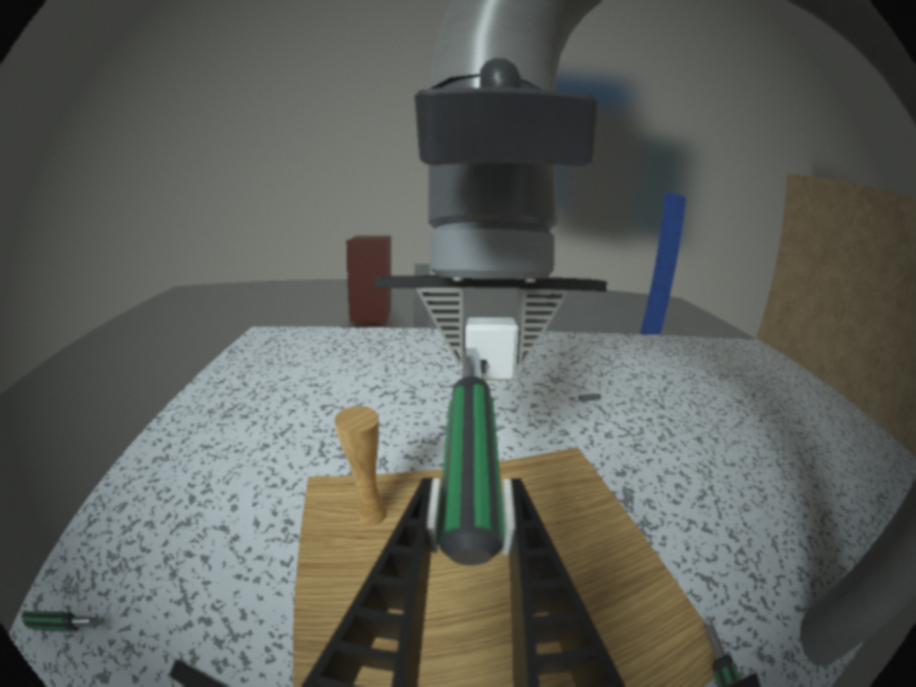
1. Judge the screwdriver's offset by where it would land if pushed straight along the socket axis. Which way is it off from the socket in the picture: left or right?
Left

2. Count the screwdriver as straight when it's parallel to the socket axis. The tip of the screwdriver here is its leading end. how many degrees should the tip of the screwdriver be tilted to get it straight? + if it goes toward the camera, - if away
-7°

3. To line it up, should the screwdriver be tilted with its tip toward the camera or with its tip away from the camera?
Tilt it 7° with its tip away from the camera.

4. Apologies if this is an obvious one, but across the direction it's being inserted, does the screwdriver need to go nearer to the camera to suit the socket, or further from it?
further
